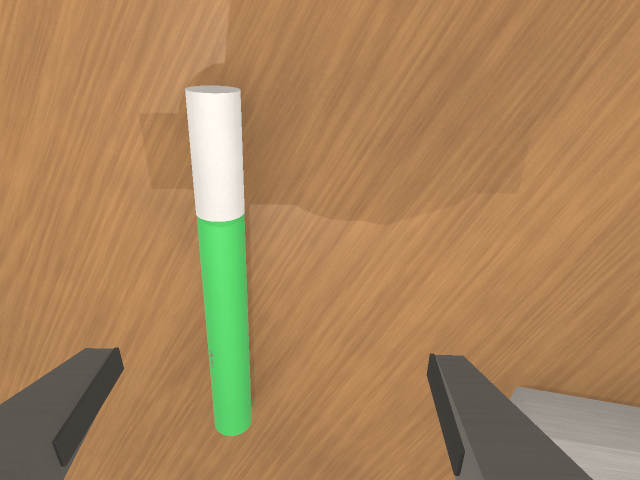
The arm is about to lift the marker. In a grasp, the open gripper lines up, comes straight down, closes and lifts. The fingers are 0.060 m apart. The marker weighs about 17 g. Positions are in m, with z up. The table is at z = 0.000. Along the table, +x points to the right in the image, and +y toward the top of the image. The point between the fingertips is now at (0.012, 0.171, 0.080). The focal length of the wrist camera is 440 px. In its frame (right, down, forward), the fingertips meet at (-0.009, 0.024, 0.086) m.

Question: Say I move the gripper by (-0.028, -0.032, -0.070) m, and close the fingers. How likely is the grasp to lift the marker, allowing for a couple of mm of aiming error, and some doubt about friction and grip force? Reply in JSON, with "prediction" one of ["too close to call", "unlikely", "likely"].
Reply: {"prediction": "too close to call"}

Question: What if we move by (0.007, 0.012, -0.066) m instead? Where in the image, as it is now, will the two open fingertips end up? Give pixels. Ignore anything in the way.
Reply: (224, 187) and (412, 190)

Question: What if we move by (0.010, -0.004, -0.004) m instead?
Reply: (181, 361) and (470, 366)

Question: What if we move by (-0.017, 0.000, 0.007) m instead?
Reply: (15, 381) and (341, 387)
